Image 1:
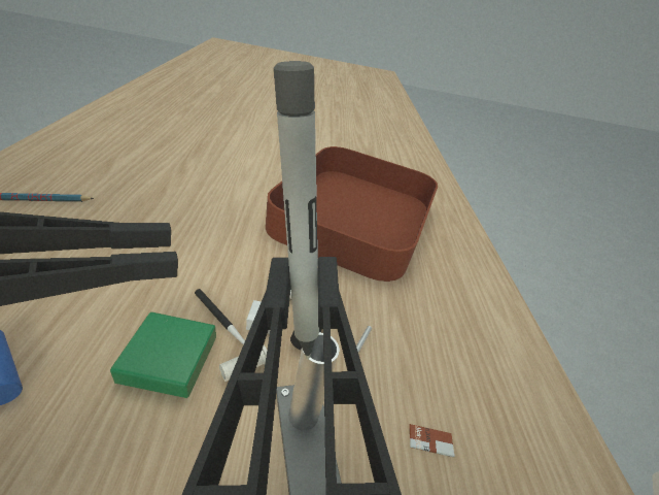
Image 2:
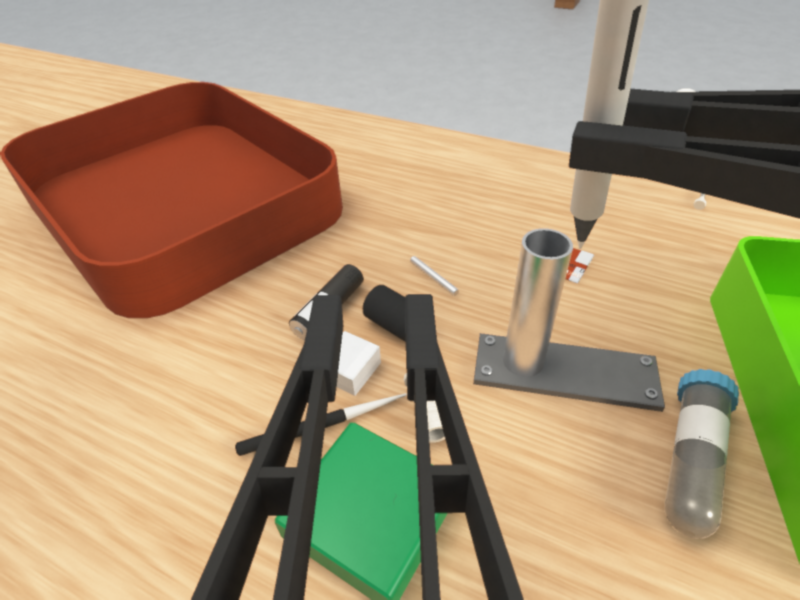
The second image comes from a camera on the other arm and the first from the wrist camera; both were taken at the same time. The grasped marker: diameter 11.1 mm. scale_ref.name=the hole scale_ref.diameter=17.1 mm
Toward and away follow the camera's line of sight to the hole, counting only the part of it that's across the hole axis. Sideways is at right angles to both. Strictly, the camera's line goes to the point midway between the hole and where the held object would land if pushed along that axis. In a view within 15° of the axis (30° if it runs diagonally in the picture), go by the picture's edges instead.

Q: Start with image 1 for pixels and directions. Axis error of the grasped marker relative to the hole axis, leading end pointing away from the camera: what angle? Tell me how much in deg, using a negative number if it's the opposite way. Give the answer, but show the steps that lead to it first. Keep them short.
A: Leading end at [308, 359]
50 mm back along its center line: [304, 278]
If it were straight, that would be at [324, 284]
The difference has a component of 1.5 px further from the camera
At about 1.73 px/mm, that's 1.5 / 1.73 = 0.9 mm
Its rear end leans asin(0.9 / 50) = 1° that way, so its leading end points nearer to the camera
So: -1

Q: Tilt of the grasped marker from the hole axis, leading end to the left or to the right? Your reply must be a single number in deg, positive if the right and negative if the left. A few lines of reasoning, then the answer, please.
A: Leading end at [308, 359]
50 mm back along its center line: [304, 278]
If it were straight, that would be at [324, 284]
The difference has a component of 21.6 px to the left
At about 2.54 px/mm, that's 21.6 / 2.54 = 8.5 mm
Its rear end leans asin(8.5 / 50) = 10° that way, so its leading end points to the right
So: 10

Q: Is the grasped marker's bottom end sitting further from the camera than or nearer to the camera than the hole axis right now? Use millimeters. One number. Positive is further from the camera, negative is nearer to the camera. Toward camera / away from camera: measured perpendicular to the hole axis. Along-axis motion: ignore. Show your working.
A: Image 1: leading end at [308, 359], hole at [320, 347]
Image 2: leading end at [580, 247], hole at [547, 243]
Let g be the gap along the axis, d the offset away from image 1's camera, and s the offset to the right in image 1
s ≈ -4.8 mm
In image 1 it looks -6.8 mm out along the axis: 0.61 g + 0.79 d + 0.02 s = -6.8
In image 2 it looks 11.7 mm across the axis (right is positive): -0.96 d + 0.28 s = 11.7
Solving: g = 6.6 mm, d = -13.6 mm
So: -13.6

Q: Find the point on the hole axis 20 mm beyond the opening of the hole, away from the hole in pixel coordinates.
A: [327, 322]

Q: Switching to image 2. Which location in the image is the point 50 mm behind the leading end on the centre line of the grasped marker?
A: [601, 130]

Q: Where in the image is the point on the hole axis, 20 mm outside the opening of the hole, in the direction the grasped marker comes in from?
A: [556, 199]

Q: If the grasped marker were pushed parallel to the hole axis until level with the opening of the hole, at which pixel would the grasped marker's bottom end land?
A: [576, 262]

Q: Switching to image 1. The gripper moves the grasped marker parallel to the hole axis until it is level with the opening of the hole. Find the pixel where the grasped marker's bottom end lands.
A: [306, 367]
